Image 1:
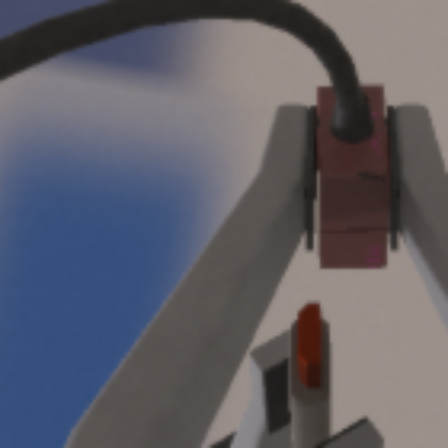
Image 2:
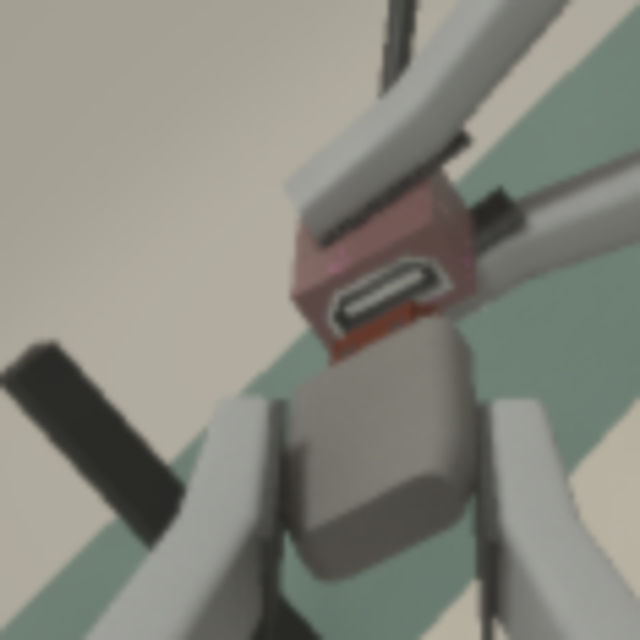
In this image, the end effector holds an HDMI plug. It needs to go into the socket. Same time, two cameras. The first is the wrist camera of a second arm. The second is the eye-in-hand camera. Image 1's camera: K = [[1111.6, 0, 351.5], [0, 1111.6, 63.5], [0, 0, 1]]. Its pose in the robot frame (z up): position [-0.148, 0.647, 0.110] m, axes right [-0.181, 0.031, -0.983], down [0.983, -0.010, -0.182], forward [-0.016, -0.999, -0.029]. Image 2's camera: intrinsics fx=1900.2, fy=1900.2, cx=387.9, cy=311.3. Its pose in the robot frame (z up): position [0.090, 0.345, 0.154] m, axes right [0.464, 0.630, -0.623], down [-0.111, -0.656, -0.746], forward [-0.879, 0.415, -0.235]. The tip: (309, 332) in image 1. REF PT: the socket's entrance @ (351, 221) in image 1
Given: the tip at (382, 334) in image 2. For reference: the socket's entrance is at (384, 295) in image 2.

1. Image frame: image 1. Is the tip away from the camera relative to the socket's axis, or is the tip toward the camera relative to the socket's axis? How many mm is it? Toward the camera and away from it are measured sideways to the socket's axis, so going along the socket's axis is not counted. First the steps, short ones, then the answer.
Image 1: tip at (309, 332), socket at (351, 221)
Image 2: tip at (382, 334), socket at (384, 295)
Let g be the gap along the axis, d the offset away from image 1's camera, and s the offset to the right in image 1
s ≈ -7.9 mm
In image 1 it looks 21.3 mm out along the axis: 0.64 g - 0.77 d - 0.02 s = 21.3
In image 2 it looks 4.4 mm out along the axis: 0.47 g + 0.47 d + 0.75 s = 4.4
Solving: g = 27.0 mm, d = -5.0 mm
=> 5.0 mm toward
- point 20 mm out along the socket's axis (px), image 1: (350, 288)
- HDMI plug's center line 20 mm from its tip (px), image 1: (311, 388)
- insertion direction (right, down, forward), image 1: [0.01, -0.74, -0.67]
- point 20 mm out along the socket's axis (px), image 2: (383, 374)
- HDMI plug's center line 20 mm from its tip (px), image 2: (381, 428)
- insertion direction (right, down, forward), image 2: [0.00, -0.47, 0.88]
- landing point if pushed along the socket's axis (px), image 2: (384, 229)
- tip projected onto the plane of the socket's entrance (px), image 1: (306, 243)
